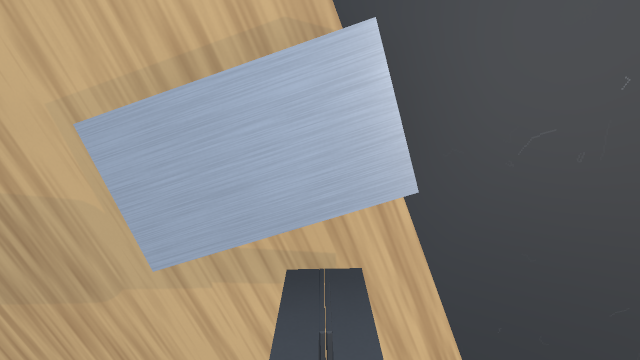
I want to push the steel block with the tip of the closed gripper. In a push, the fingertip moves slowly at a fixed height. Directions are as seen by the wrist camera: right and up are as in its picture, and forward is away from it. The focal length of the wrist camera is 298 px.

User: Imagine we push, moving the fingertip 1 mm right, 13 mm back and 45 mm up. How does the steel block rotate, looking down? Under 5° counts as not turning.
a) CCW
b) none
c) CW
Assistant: a
